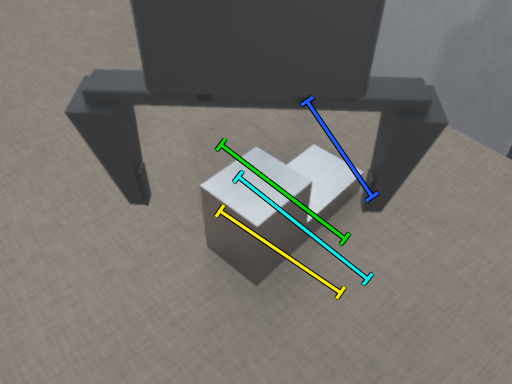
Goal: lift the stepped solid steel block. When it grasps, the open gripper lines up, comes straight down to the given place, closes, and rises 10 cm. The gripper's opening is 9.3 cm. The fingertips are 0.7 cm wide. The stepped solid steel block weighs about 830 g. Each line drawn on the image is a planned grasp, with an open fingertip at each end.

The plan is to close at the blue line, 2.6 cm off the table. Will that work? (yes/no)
no
